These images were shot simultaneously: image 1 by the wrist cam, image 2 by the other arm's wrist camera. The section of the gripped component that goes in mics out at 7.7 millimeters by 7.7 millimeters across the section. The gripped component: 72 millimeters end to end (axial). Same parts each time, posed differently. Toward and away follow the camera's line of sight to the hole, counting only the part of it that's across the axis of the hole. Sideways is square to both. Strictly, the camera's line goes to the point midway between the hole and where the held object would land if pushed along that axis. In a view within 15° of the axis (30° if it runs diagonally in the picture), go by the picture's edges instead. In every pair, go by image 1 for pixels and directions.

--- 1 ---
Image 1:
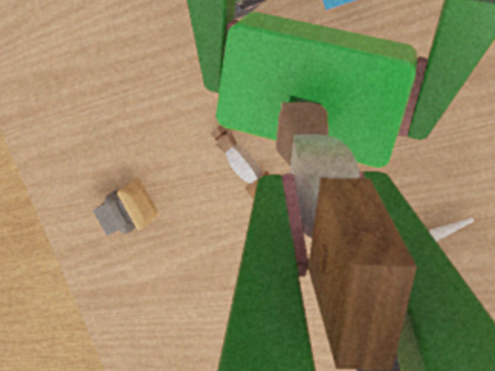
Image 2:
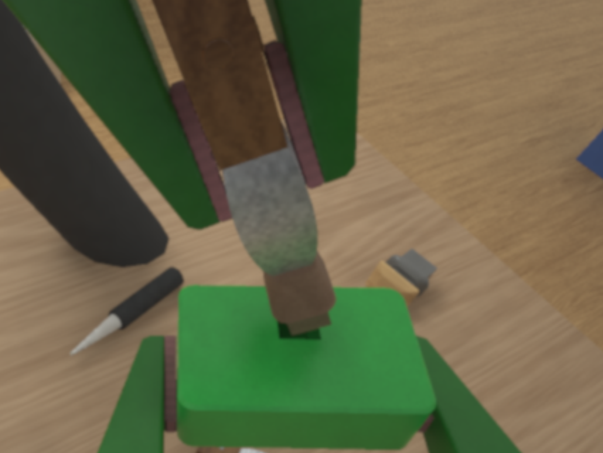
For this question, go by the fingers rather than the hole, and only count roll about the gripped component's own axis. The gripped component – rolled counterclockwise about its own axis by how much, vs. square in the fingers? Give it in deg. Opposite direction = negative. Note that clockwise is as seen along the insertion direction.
-4
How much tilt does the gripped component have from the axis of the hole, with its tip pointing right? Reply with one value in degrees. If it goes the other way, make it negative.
-20
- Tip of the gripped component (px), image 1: (295, 115)

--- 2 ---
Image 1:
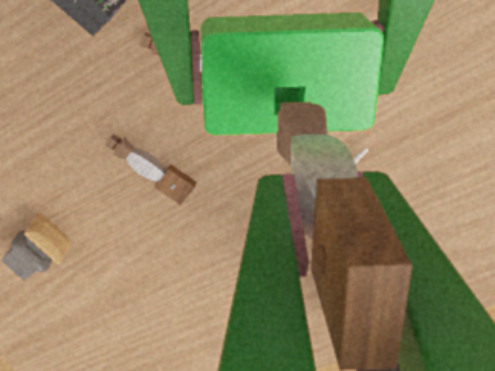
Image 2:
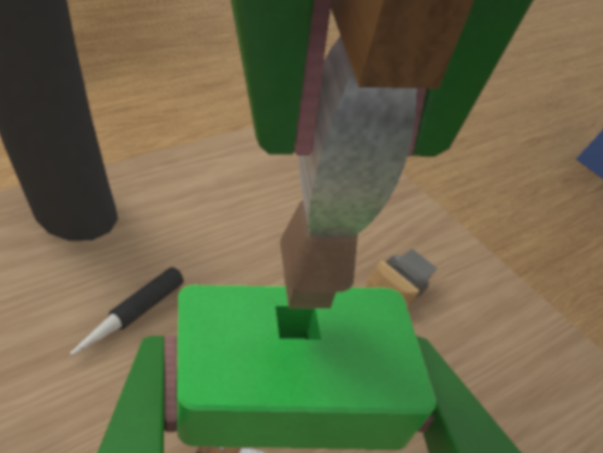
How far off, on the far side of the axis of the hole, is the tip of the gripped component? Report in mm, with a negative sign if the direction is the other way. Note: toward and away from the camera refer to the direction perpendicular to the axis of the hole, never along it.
0.0
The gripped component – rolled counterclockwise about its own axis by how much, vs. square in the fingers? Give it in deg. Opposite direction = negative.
0
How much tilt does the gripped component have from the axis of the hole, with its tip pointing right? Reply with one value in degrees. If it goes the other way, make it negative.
0
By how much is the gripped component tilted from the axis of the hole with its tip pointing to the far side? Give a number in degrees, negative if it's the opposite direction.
0
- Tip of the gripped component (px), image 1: (295, 115)

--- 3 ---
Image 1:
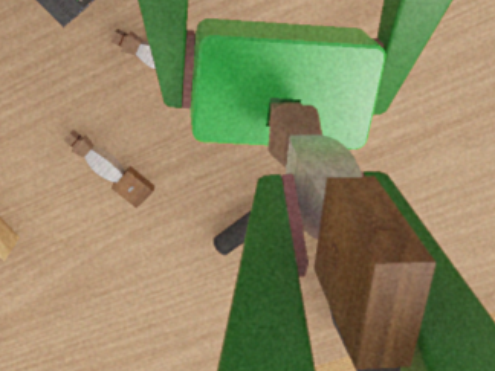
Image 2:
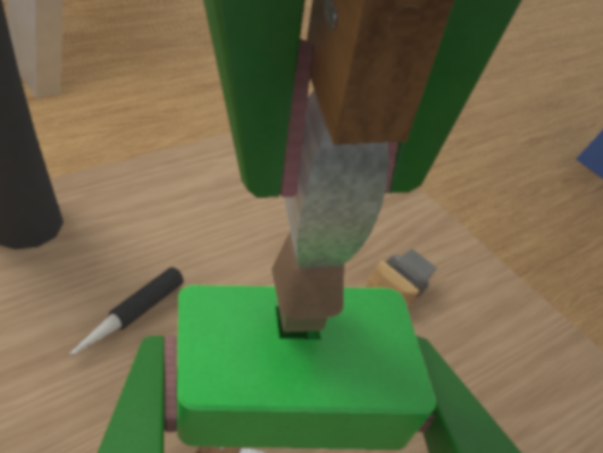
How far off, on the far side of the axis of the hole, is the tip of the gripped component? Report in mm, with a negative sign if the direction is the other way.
-0.1
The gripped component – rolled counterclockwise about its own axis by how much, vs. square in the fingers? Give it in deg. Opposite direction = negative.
-4
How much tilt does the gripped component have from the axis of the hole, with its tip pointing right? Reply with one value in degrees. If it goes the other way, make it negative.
-2
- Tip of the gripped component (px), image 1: (284, 116)
